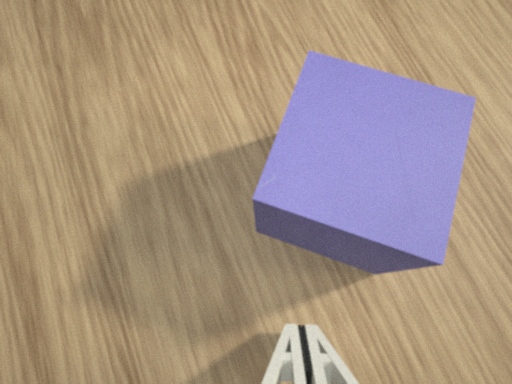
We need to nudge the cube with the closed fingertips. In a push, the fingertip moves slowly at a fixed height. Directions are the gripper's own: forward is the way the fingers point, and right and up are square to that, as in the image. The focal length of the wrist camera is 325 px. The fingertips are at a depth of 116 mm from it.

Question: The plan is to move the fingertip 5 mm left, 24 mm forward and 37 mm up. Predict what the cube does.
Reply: It slides, and turns clockwise by about 20° (seen from above).

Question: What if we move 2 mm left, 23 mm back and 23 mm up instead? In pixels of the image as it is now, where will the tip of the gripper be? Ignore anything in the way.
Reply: (304, 317)
